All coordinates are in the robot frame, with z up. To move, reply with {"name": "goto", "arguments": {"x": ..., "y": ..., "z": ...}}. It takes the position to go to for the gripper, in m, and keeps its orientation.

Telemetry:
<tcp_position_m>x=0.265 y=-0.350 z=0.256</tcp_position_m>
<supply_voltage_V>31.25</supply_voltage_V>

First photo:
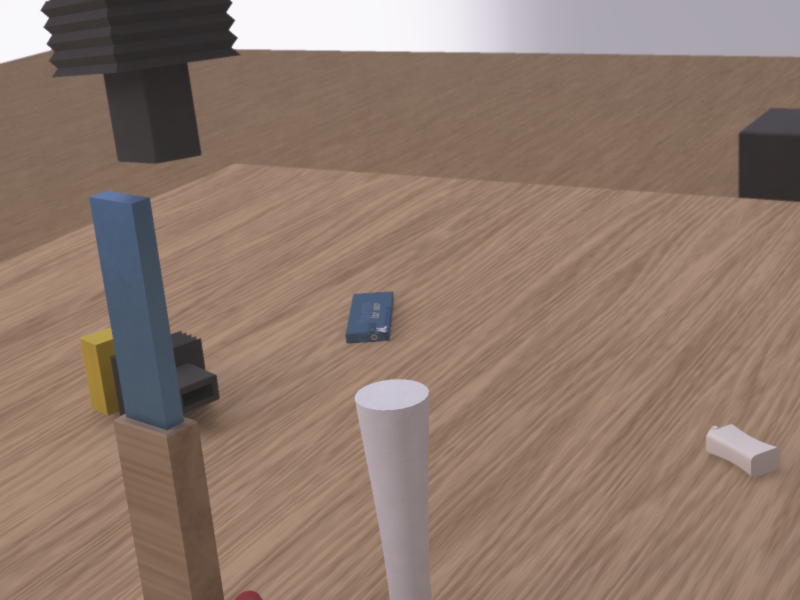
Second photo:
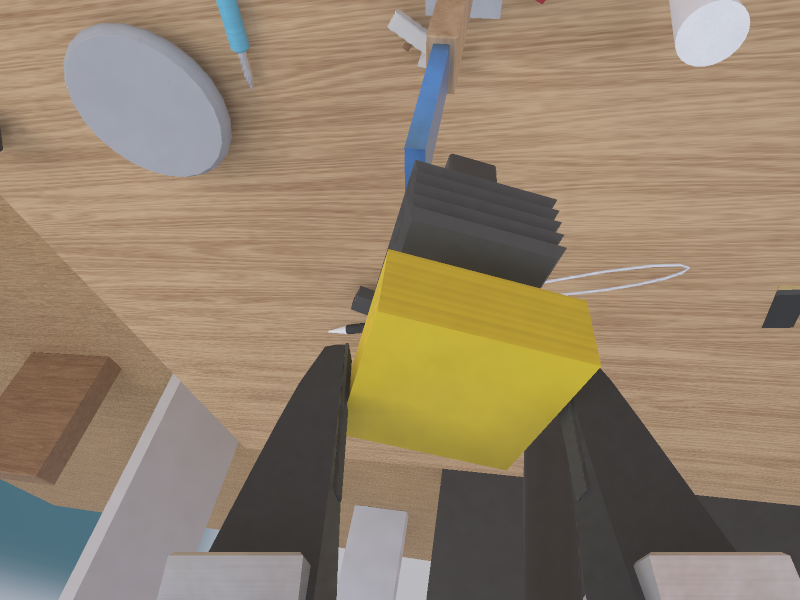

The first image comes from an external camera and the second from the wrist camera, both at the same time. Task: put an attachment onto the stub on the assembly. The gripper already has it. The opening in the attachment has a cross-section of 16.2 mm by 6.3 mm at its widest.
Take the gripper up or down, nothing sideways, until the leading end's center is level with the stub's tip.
{"name": "goto", "arguments": {"x": 0.265, "y": -0.350, "z": 0.250}}
